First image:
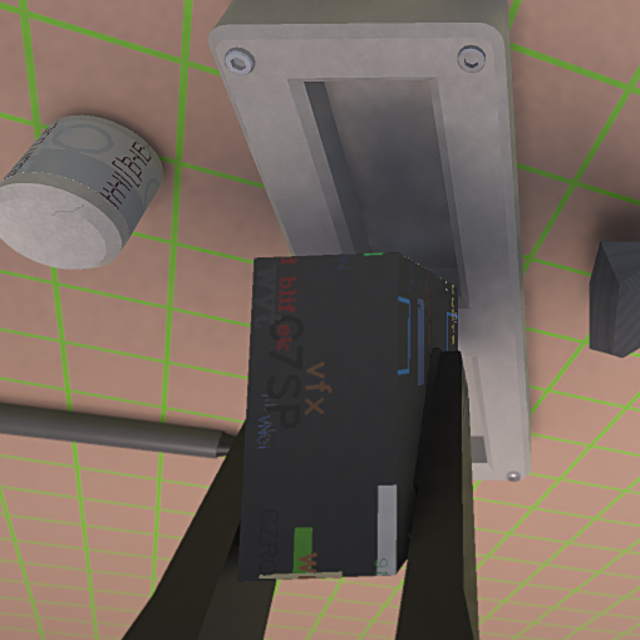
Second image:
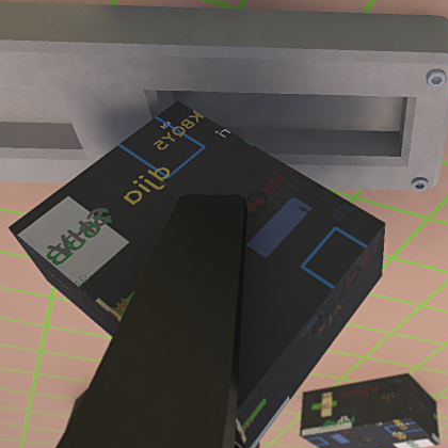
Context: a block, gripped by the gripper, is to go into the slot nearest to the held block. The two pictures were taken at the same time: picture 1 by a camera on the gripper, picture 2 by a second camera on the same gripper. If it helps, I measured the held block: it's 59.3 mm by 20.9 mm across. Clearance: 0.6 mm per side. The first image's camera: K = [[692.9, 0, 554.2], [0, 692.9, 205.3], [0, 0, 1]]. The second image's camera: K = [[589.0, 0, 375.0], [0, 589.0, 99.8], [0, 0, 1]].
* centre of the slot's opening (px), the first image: [392, 211]
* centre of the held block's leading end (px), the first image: [378, 275]
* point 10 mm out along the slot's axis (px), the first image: [384, 247]
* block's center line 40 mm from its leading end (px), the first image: [375, 504]
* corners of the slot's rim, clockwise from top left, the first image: [300, 87], [427, 86], [461, 303], [367, 304]
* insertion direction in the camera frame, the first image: [-0.01, -0.69, 0.72]
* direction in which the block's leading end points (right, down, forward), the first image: [-0.04, -0.98, 0.20]
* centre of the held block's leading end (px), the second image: [276, 185]
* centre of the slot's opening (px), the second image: [284, 131]
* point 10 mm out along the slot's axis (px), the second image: [280, 161]
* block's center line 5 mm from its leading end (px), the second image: [262, 200]
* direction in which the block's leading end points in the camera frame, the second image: [0.56, -0.57, 0.60]
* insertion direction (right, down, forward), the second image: [-0.01, -0.69, 0.72]
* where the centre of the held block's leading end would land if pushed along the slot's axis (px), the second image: [284, 131]
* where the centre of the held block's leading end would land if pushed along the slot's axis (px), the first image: [393, 211]
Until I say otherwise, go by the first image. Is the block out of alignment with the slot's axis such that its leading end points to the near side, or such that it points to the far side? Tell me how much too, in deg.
near side, 33°
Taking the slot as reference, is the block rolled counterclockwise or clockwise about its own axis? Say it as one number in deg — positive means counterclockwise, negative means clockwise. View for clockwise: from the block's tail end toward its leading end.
+1
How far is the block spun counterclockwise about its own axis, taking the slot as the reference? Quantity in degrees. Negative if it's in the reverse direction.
+1
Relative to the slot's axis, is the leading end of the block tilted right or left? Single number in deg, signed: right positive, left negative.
-12
